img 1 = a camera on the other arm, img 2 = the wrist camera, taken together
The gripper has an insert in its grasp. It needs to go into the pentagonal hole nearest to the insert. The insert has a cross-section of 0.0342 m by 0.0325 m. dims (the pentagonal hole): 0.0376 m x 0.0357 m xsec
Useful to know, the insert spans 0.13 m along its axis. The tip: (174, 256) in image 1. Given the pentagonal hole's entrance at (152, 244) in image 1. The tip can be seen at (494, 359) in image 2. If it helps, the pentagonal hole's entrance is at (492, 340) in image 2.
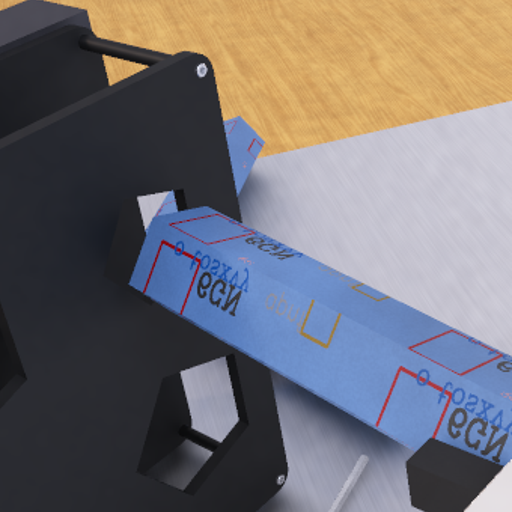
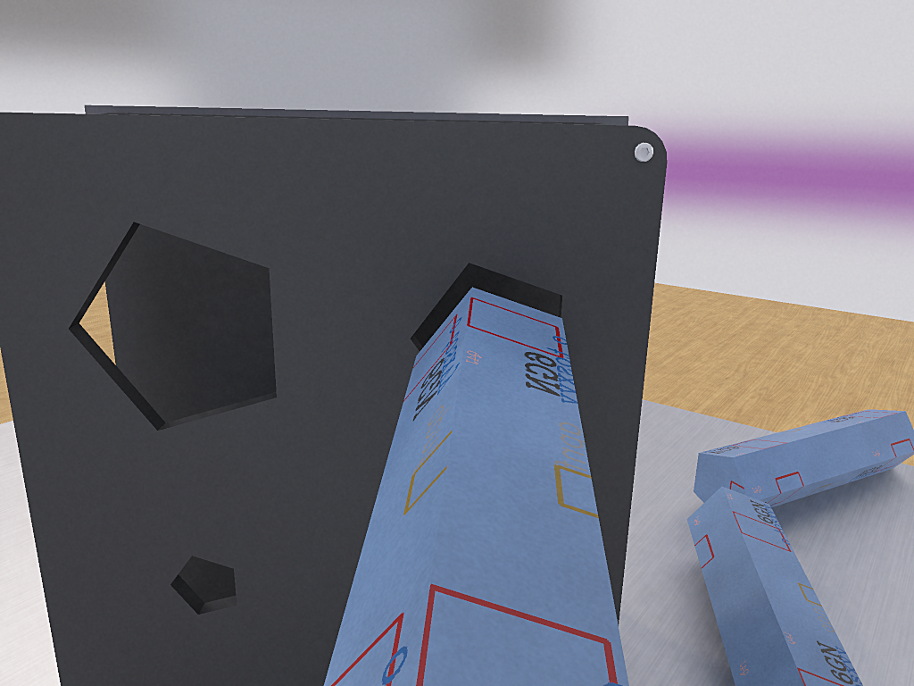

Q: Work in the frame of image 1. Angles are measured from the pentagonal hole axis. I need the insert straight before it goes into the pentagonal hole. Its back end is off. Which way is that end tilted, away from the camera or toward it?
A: Away from the camera.
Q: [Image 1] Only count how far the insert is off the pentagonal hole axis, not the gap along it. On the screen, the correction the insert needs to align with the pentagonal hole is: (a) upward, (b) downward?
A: (a) upward
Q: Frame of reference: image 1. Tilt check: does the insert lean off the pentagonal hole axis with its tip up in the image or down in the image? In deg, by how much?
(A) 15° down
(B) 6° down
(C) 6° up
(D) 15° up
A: C
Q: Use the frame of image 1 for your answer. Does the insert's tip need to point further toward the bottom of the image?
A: Yes
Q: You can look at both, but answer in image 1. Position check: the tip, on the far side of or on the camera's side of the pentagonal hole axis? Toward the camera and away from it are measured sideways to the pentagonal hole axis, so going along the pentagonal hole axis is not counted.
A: Far side
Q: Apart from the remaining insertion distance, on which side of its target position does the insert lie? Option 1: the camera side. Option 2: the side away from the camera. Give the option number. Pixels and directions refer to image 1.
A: 2
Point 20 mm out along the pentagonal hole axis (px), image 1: (198, 262)
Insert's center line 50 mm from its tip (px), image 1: (297, 321)
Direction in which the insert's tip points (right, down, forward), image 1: [-0.77, -0.39, 0.50]
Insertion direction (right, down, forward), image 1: [-0.78, -0.29, 0.55]
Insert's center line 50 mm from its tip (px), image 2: (489, 484)
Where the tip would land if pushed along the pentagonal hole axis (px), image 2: (494, 347)
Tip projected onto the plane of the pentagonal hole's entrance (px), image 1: (154, 248)
